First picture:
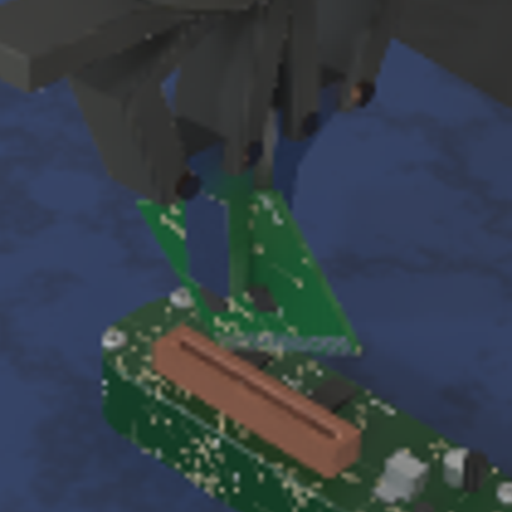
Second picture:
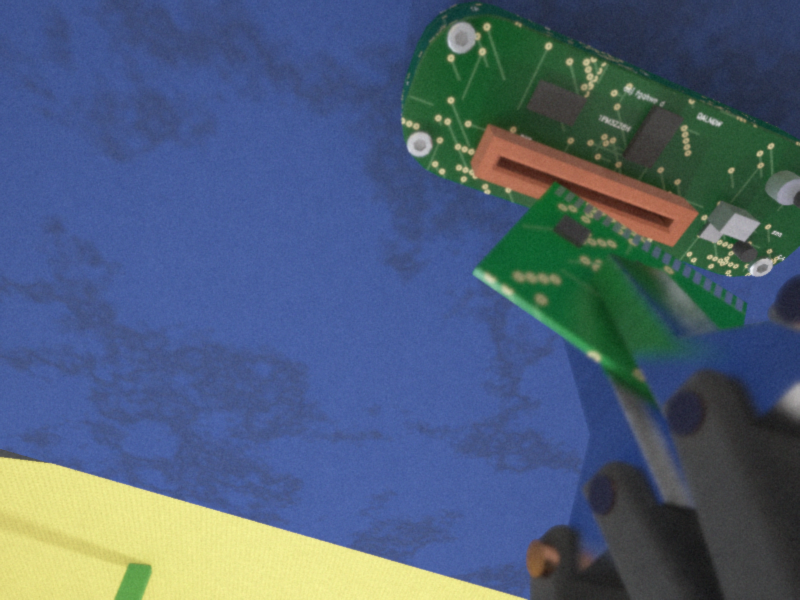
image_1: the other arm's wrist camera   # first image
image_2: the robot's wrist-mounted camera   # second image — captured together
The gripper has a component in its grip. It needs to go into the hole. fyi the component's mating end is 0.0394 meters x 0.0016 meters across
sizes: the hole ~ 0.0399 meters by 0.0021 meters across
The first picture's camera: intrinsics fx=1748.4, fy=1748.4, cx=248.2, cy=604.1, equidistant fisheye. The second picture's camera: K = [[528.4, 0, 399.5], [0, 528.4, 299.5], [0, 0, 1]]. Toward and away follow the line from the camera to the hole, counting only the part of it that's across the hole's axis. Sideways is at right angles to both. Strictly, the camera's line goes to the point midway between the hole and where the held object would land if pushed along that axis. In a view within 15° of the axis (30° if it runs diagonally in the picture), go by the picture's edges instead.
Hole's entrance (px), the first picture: (255, 385)
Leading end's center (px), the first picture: (288, 349)
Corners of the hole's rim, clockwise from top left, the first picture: (176, 342), (183, 337), (338, 431), (331, 436)
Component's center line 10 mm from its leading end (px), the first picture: (264, 306)
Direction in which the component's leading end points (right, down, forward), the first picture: [0.45, 0.73, 0.51]
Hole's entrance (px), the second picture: (589, 195)
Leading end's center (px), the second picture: (644, 242)
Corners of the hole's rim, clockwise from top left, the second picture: (501, 157), (676, 221), (669, 229), (496, 167)
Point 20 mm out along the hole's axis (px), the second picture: (623, 246)
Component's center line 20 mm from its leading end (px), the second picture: (617, 298)
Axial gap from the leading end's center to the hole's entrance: 14 mm
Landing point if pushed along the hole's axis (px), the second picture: (619, 208)
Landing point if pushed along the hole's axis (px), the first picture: (283, 404)
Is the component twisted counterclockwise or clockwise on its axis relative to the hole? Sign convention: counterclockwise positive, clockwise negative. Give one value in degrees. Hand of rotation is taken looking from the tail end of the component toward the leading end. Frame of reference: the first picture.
-1
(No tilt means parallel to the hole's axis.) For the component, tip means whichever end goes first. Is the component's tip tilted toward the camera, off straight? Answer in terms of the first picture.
Yes.
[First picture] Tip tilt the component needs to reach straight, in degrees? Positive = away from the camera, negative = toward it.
+10°
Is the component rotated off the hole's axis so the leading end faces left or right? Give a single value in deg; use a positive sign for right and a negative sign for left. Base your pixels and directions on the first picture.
31
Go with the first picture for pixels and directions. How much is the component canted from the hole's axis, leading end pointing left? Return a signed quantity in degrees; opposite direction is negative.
-31
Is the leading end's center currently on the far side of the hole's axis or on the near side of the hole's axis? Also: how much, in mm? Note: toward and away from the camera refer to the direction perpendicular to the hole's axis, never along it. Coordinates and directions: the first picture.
5 mm to the near side
